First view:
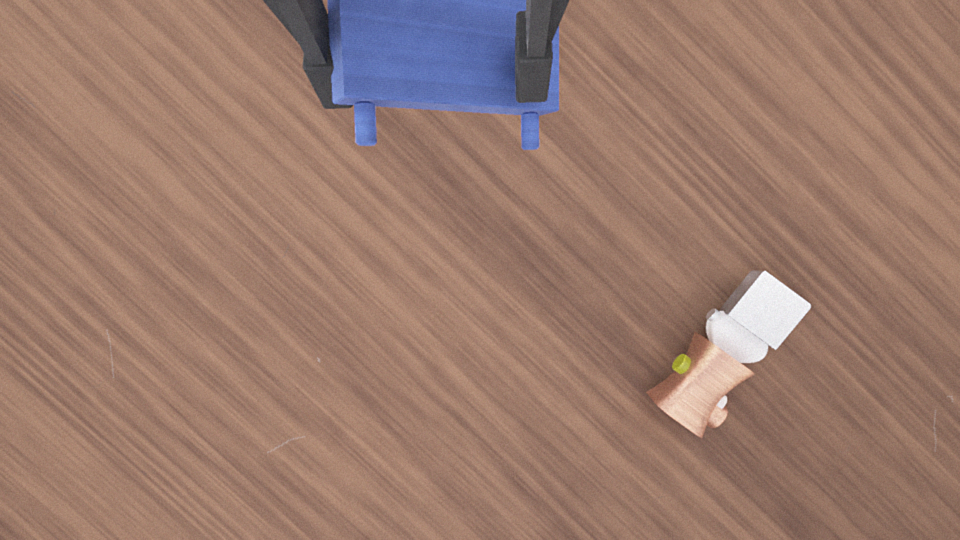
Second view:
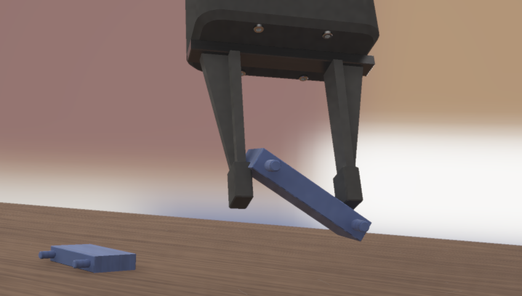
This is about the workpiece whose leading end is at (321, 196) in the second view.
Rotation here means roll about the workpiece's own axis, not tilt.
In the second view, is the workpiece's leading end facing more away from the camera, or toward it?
Toward
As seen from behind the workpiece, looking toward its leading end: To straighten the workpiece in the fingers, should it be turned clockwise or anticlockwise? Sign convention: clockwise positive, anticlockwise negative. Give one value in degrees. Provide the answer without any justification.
31
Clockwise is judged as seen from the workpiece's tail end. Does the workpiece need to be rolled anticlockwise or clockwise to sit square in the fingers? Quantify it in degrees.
Clockwise, 31°
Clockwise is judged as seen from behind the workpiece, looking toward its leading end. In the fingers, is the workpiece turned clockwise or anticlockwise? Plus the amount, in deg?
Anticlockwise, 31°
